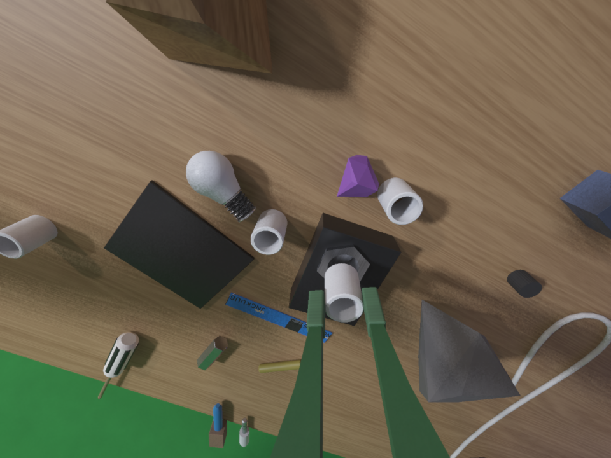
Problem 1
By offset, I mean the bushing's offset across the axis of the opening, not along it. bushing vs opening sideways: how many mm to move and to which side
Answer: 2 mm, right

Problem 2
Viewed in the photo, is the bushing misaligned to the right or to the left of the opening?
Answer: Left

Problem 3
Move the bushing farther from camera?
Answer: Yes

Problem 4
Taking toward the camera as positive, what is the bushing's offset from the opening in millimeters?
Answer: 3 mm

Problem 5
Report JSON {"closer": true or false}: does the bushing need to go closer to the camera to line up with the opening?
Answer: {"closer": false}
